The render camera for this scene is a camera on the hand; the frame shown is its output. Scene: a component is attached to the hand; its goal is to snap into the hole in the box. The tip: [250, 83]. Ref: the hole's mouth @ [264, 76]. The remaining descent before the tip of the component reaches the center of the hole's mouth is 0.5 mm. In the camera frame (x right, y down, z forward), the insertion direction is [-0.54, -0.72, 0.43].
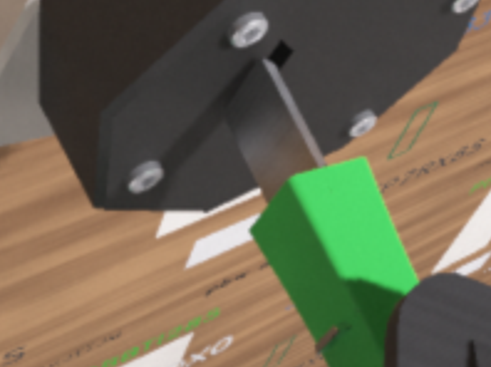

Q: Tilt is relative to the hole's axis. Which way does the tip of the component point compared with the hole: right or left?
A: Right

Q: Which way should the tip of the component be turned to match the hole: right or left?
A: Left

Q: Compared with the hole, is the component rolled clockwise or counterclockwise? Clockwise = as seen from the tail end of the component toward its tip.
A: Counterclockwise

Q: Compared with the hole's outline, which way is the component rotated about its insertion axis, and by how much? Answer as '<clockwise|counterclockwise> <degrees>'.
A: counterclockwise 7

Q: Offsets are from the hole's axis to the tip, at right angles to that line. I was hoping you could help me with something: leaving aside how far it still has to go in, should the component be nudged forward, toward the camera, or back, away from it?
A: back

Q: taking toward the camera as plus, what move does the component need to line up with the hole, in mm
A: -1.9 mm

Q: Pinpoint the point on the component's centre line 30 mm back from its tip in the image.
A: [359, 296]

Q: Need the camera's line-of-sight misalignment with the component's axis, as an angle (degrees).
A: 66°

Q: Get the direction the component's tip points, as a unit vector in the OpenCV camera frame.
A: [-0.48, -0.76, 0.45]

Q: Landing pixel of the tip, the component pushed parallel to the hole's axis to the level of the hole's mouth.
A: [248, 79]
